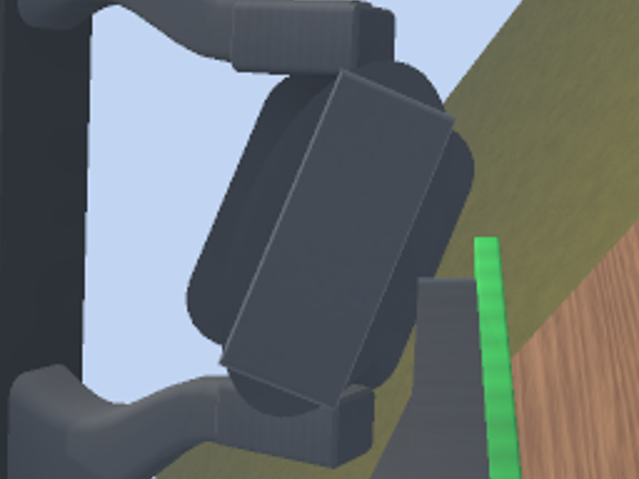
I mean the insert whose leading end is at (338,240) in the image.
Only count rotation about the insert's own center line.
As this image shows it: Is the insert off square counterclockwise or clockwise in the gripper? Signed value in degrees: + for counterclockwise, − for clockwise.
-20
